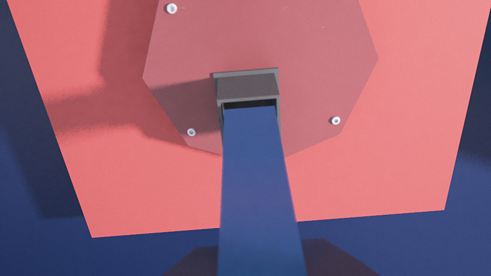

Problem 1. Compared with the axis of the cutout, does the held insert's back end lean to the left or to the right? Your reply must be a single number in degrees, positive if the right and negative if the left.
-1

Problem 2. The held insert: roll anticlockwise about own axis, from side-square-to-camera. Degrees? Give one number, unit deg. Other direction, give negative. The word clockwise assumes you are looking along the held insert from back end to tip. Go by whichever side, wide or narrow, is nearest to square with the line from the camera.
0

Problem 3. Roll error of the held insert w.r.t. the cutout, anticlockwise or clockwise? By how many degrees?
0°

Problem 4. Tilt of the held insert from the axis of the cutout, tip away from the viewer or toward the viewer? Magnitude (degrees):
0°

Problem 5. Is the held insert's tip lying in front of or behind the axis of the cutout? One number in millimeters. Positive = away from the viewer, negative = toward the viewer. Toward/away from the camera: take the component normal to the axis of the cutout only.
0
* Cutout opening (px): (250, 125)
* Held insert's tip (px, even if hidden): (250, 128)
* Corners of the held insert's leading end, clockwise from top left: (227, 110), (271, 107), (273, 144), (231, 147)
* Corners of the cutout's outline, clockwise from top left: (220, 102), (276, 98), (278, 145), (225, 150)
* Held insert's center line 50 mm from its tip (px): (257, 210)
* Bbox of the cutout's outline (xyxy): [220, 98, 278, 150]
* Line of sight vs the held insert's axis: 30°
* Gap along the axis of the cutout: 3 mm
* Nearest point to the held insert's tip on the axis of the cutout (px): (250, 129)
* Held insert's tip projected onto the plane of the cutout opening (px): (250, 123)
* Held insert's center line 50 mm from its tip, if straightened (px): (258, 210)
